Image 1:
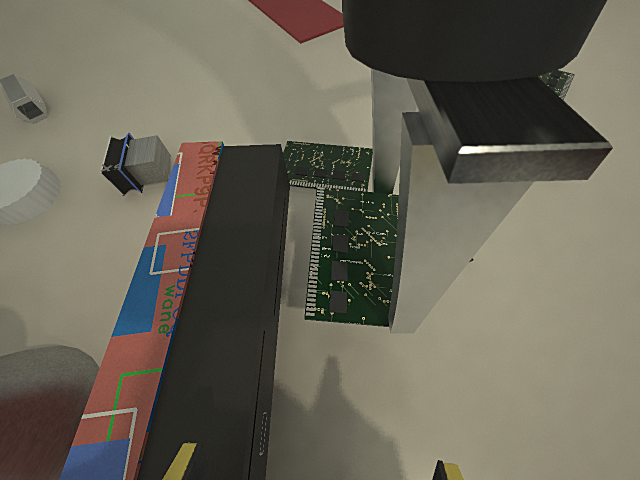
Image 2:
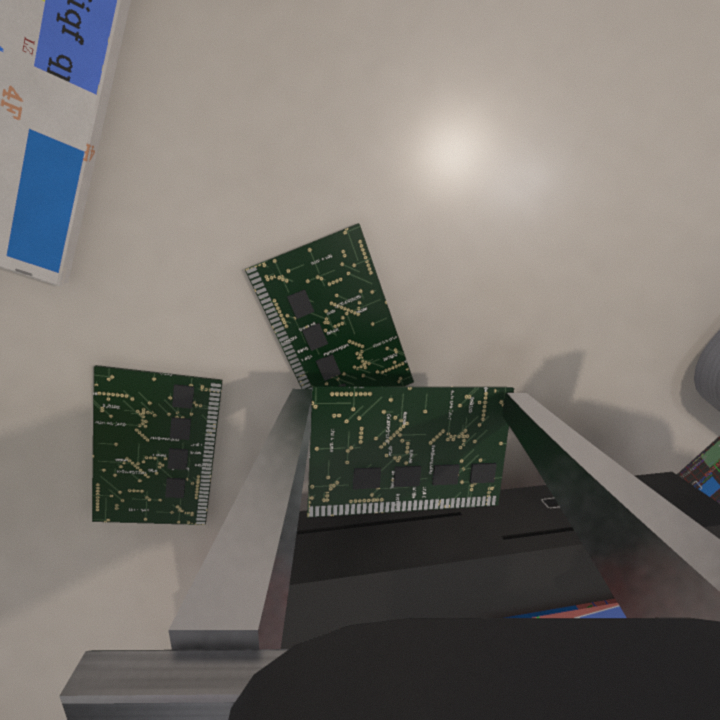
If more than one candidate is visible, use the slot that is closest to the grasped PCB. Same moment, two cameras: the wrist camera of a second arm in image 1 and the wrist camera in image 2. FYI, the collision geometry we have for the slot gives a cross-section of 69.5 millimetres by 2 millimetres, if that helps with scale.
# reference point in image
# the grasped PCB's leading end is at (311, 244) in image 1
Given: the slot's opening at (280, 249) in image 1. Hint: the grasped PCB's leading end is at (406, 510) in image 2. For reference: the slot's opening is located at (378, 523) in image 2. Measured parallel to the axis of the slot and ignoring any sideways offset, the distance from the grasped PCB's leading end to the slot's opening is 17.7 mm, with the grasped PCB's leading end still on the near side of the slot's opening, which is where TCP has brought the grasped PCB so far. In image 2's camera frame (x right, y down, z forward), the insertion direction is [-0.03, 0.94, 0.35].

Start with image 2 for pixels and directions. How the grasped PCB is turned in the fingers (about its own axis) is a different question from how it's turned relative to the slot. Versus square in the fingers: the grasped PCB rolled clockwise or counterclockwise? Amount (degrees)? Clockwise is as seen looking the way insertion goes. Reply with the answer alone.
10 degrees counterclockwise
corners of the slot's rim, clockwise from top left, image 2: (291, 531), (458, 512), (460, 515), (291, 535)
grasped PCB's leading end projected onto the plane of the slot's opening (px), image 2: (403, 549)
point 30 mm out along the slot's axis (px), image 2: (382, 457)
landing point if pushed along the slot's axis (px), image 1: (273, 245)
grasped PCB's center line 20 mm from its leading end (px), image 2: (411, 456)
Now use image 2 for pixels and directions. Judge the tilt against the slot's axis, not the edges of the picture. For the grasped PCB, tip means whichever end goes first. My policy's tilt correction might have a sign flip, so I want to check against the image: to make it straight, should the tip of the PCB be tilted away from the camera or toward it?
The tip should be tilted away from the camera.
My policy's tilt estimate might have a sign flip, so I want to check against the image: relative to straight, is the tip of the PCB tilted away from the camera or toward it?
The tip is tilted toward the camera.
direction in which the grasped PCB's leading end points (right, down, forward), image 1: [-0.99, -0.10, -0.04]
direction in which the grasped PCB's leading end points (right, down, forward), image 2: [-0.06, 0.98, 0.20]
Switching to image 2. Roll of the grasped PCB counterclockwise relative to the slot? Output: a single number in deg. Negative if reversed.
0
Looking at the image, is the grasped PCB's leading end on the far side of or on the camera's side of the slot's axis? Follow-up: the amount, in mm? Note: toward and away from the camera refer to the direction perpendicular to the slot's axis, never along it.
12.1 mm to the camera's side
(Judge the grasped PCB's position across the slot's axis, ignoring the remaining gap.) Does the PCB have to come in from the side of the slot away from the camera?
No
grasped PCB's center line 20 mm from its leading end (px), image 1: (353, 248)
